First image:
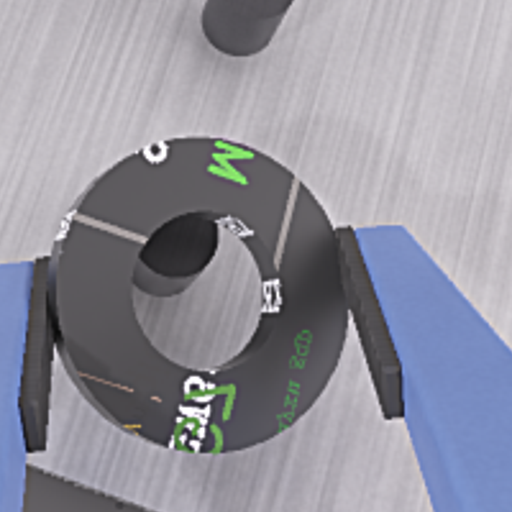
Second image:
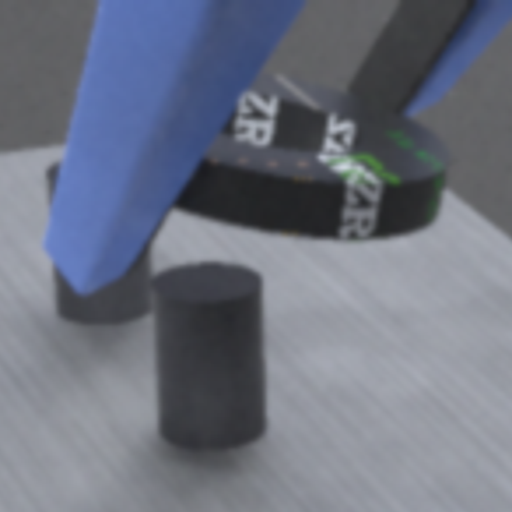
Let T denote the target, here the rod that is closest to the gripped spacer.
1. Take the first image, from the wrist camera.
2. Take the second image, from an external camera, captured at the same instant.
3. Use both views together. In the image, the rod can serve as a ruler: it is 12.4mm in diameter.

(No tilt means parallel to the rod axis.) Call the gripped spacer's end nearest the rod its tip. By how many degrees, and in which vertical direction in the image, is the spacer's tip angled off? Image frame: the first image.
6° up
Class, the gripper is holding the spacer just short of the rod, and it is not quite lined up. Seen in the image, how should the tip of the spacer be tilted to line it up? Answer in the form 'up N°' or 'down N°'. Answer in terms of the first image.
down 6°
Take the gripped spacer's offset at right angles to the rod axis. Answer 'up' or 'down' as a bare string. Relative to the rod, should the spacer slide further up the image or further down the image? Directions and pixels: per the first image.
up
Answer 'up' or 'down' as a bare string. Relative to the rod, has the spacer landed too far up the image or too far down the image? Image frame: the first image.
down
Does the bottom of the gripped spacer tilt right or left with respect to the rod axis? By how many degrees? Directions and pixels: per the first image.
left, 10 degrees
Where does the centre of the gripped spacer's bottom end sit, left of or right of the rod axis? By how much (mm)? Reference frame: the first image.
right, 0.2 mm
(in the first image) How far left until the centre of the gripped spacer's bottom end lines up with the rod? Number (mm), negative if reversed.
0.2
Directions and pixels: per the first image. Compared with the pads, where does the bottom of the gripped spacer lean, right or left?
left
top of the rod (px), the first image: (175,233)
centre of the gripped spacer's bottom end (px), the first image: (191,292)
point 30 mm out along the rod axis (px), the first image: (205,183)
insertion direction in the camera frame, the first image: [-0.07, 0.37, 0.93]
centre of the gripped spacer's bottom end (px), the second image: (262,178)
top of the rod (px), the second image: (206,281)
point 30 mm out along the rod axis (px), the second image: (195,5)
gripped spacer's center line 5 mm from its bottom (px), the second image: (271,131)
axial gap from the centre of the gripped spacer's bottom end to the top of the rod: 14.0 mm
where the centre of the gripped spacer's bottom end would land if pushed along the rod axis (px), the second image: (266,306)
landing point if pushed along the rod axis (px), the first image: (178,308)
